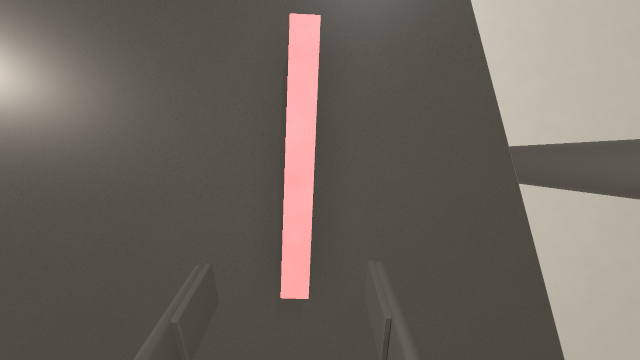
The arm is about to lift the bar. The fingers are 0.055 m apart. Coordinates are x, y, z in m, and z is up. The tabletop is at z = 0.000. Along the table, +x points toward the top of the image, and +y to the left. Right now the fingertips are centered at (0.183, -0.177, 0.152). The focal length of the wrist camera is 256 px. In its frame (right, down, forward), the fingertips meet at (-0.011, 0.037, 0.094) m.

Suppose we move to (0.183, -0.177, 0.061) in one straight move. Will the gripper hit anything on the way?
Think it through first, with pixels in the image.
Path of the gripper's tip: (291, 281) to (303, 220)
Height above the table: 0.152 m to 0.061 m
Nothing is in the way.
Answer: No.

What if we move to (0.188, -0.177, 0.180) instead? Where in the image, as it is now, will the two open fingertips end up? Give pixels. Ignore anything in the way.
(172, 317) and (387, 312)

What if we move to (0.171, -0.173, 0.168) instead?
(185, 346) and (364, 342)
